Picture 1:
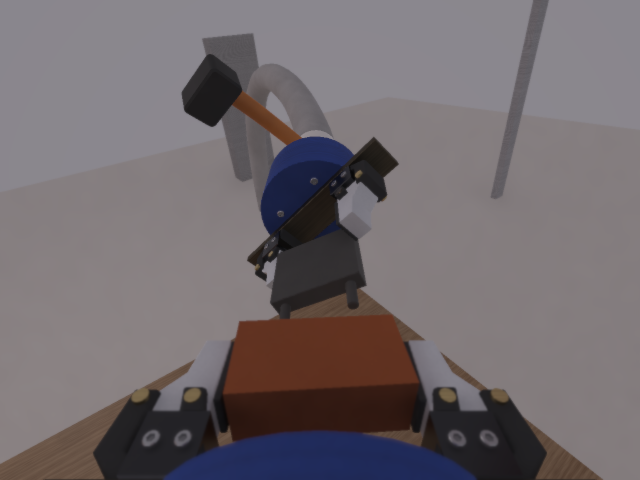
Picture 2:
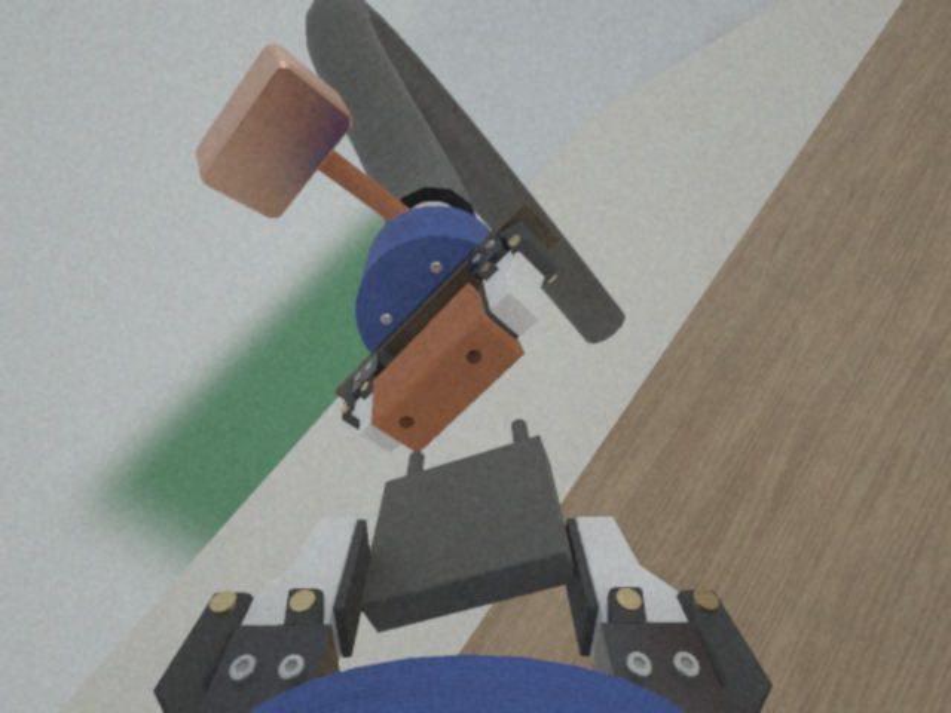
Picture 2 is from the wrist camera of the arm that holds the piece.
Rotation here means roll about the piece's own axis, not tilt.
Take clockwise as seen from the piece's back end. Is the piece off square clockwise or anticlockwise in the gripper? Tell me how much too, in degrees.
Anticlockwise, 21°
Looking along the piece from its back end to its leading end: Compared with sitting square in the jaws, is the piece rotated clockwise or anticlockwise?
Anticlockwise
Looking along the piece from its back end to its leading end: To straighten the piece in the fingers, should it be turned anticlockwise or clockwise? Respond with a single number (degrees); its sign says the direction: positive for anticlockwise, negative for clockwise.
-21
